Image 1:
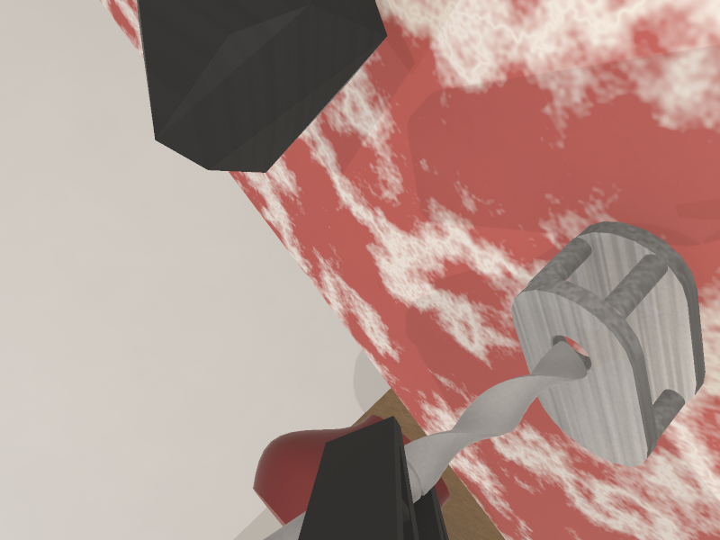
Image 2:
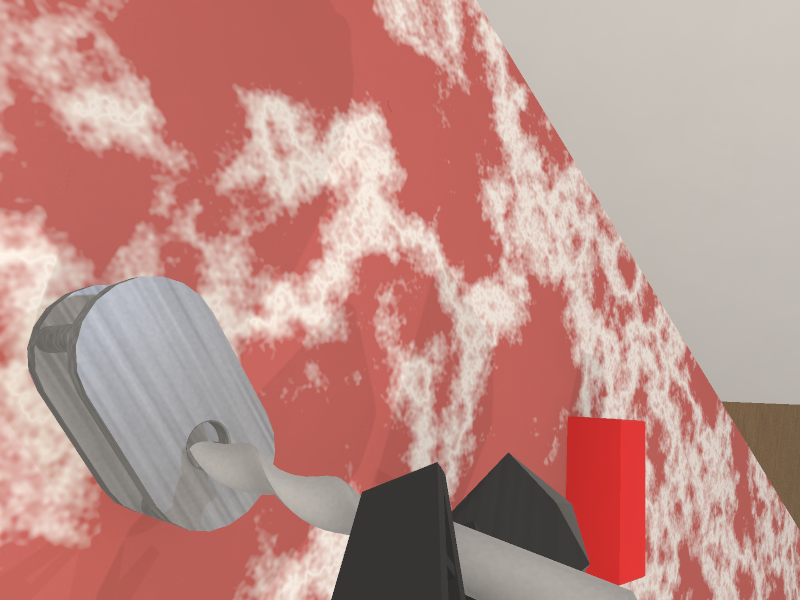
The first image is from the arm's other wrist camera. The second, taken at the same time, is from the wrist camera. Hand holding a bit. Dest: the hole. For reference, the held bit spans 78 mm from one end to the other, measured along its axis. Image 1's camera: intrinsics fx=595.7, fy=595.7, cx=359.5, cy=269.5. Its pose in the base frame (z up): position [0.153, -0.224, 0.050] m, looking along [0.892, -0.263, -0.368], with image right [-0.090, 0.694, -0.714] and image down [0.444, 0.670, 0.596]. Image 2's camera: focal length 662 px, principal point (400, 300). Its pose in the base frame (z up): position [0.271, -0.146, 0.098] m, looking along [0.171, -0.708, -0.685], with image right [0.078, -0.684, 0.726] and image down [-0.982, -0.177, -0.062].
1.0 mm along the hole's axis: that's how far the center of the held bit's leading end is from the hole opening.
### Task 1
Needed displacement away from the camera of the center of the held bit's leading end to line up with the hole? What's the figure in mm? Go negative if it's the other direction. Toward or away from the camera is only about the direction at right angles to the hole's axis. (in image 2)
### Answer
0.8
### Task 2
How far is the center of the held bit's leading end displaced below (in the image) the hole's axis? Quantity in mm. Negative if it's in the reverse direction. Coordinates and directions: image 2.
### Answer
1.1
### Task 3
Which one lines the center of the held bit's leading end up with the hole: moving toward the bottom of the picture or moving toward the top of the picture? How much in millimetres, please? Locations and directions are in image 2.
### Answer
up, 1.1 mm
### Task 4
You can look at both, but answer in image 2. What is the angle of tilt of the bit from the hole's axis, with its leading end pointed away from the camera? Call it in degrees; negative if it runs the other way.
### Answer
-12
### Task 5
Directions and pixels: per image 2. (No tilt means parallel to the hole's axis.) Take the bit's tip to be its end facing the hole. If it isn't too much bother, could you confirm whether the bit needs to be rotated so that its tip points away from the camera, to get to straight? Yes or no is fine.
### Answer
Yes
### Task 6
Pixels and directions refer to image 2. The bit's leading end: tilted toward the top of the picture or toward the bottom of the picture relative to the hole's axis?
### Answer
up
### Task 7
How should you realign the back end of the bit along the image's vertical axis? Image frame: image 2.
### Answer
Tilt it up
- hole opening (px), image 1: (570, 353)
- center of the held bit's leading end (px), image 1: (573, 358)
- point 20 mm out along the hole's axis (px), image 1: (508, 422)
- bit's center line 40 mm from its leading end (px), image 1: (420, 465)
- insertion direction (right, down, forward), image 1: [0.71, -0.60, 0.37]
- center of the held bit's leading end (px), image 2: (206, 451)
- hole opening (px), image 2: (209, 445)
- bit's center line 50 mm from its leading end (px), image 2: (434, 546)
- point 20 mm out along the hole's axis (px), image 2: (272, 456)
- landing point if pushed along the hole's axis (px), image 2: (203, 450)
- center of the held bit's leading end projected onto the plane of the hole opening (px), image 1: (576, 355)
